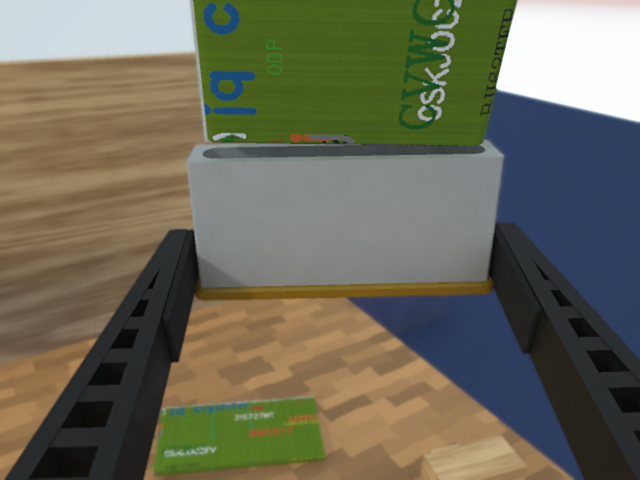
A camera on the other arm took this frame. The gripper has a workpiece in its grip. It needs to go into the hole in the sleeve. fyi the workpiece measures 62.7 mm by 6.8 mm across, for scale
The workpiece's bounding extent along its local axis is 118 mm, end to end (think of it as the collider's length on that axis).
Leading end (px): (345, 138)
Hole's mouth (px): (344, 150)
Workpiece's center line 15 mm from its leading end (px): (349, 75)
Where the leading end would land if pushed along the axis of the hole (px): (345, 150)
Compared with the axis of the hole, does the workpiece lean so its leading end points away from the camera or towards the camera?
Away
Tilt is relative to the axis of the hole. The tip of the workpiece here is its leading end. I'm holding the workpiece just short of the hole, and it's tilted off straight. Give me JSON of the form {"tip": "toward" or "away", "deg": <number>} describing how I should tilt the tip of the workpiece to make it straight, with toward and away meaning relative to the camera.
{"tip": "toward", "deg": 14}
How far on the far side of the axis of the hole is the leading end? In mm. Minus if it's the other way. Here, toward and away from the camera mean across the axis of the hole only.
0.0
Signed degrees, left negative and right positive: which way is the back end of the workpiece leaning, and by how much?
+3°
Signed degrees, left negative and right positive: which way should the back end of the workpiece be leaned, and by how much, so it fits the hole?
-3°
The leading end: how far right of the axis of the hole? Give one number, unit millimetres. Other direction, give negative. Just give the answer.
0.3
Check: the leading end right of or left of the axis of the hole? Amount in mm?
0.3 mm right
